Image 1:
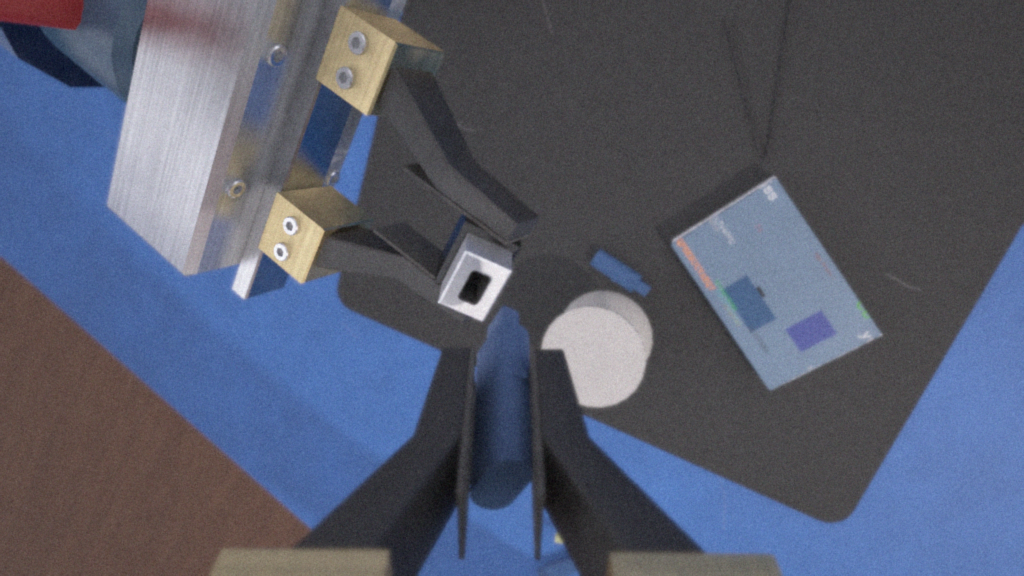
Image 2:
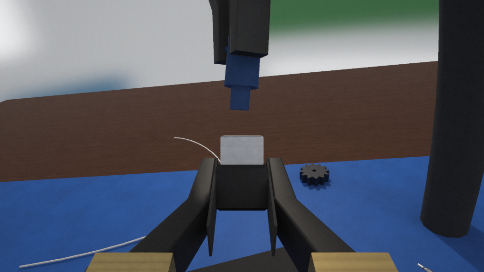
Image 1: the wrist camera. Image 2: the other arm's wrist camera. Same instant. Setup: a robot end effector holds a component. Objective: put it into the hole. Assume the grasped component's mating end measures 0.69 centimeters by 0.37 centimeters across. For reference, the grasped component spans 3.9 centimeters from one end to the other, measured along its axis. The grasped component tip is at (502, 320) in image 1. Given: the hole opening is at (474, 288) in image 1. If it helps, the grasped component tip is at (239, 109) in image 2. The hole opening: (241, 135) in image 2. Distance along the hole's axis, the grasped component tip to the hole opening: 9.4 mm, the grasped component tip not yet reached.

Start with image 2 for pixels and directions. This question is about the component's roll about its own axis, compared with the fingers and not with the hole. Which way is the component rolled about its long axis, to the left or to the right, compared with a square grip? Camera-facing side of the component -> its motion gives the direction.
Left
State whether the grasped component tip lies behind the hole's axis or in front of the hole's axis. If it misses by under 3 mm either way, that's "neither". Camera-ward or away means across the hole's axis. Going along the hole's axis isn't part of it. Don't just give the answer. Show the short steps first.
Image 2: tip at (239, 109), hole at (241, 135)
Image 1: tip at (502, 320), hole at (474, 288)
Let g be the gap along the axis, d the offset away from image 2's camera, and s the offset to the right in image 2
s ≈ -0.9 mm
In image 2 it looks 9.4 mm out along the axis: 1.0 g + 0.01 d = 9.4
In image 1 it looks 6.2 mm across the axis (right is positive): 0.94 d - 0.34 s = 6.2
Solving: g = 9.3 mm, d = 6.3 mm
Answer: Behind
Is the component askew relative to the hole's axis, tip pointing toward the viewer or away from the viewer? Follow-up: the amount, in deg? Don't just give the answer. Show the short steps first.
Tip at (239, 109)
10 mm back along its center line: (241, 82)
If it were straight, that would be at (239, 81)
The difference has a component of 0.2 px away from the viewer
At about 0.48 px/mm, that's 0.2 / 0.48 = 0.4 mm
Its tail end leans asin(0.4 / 10) = 2° that way, so its tip points toward the viewer
Answer: Toward, 2°
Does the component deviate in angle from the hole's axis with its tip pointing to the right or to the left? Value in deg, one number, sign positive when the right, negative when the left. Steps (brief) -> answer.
Tip at (239, 109)
10 mm back along its center line: (241, 82)
If it were straight, that would be at (239, 81)
The difference has a component of 2.2 px to the right
At about 2.77 px/mm, that's 2.2 / 2.77 = 0.8 mm
Its tail end leans asin(0.8 / 10) = 5° that way, so its tip points to the left
Answer: -5
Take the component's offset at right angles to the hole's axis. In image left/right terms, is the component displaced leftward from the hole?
Yes
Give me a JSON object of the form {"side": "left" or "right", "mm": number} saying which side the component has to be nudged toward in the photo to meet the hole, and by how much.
{"side": "right", "mm": 0.9}
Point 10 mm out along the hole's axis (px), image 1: (471, 313)
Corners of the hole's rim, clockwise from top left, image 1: (473, 270), (490, 278), (475, 304), (458, 297)
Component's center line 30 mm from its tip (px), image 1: (501, 438)
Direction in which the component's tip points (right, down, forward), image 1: [-0.01, -0.56, 0.83]
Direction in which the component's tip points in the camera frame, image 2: [-0.08, 1.00, -0.03]
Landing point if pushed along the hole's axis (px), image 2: (239, 135)
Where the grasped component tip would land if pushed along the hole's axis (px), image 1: (503, 296)
